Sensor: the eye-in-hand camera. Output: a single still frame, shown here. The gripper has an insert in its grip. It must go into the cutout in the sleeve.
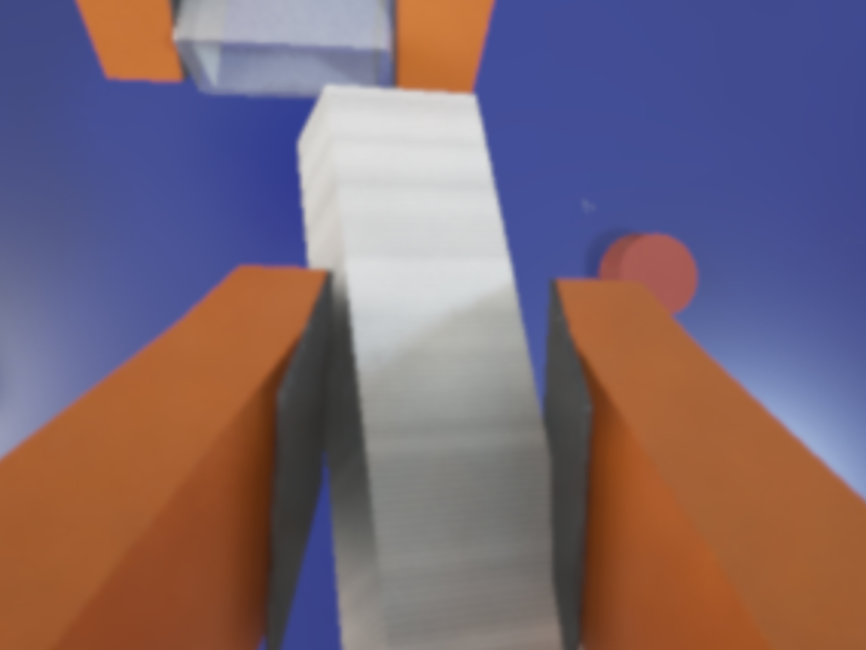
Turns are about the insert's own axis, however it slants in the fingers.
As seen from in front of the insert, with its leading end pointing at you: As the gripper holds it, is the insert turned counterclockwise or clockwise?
counterclockwise
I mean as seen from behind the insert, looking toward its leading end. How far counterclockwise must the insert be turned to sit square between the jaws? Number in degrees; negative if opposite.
19
